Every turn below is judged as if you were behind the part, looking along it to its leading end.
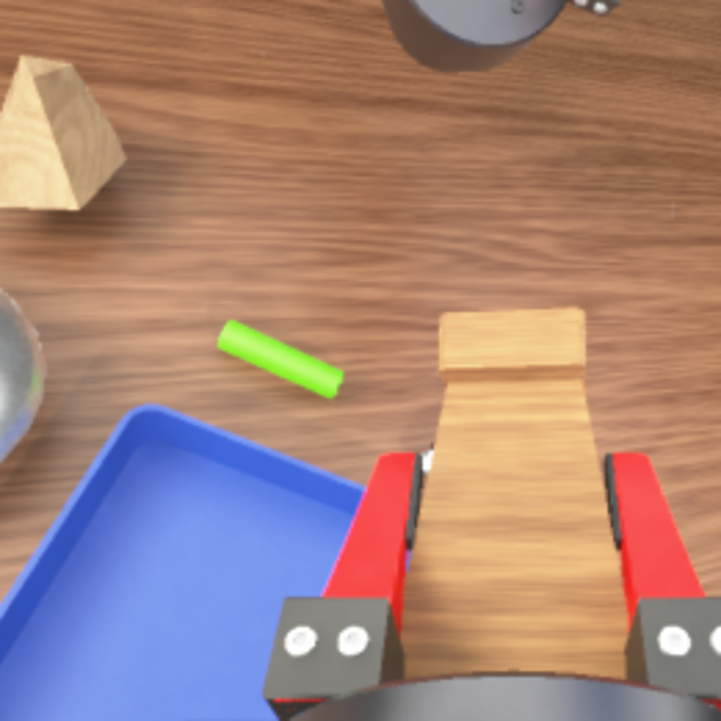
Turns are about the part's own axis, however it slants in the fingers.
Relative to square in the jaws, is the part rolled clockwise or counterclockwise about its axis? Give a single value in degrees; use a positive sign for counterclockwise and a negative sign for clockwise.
5

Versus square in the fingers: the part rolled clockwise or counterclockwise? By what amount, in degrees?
counterclockwise, 5°

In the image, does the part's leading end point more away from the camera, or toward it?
away
